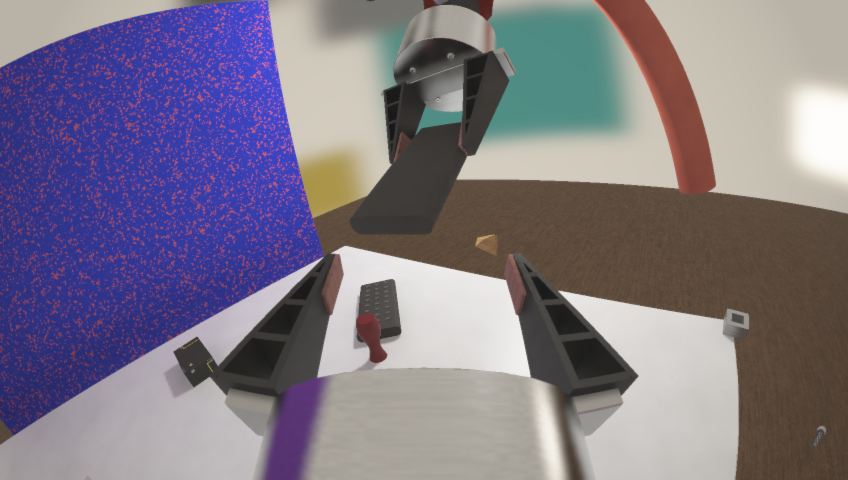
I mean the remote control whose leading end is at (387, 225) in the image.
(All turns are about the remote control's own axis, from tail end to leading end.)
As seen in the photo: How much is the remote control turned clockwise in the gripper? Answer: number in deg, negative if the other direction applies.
8

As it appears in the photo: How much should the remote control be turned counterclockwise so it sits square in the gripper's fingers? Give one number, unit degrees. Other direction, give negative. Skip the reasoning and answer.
8

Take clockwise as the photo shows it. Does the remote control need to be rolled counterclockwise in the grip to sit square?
Yes

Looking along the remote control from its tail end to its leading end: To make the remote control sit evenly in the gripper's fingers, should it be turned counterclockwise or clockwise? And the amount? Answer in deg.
Clockwise, 8 degrees
